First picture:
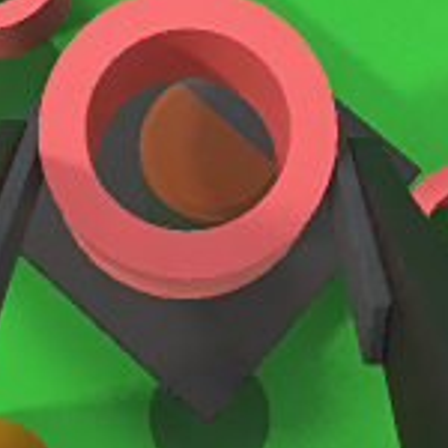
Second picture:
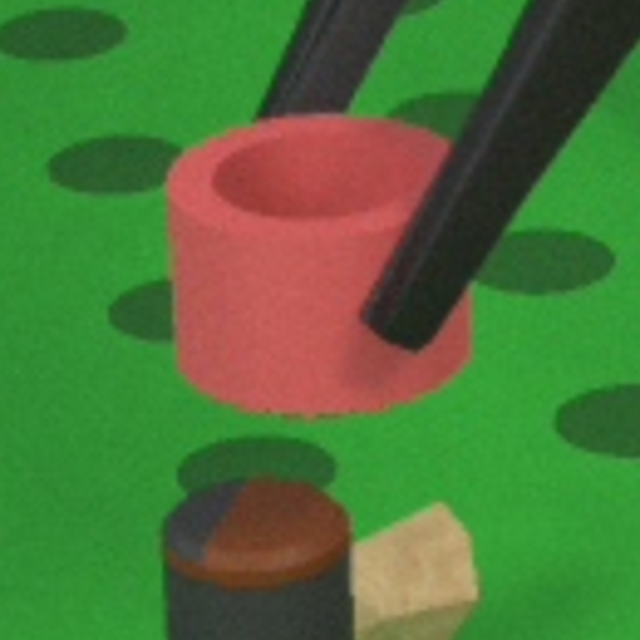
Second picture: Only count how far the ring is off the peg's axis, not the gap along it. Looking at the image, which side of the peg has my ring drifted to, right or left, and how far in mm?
Right, 8.1 mm
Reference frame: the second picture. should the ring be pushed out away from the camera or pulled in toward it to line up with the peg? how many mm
pushed out away from the camera, 0.9 mm
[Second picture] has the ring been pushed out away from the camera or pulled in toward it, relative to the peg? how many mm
pulled in toward the camera, 0.9 mm
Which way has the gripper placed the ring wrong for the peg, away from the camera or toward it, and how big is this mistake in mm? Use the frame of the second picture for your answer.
Toward the camera, 0.9 mm.
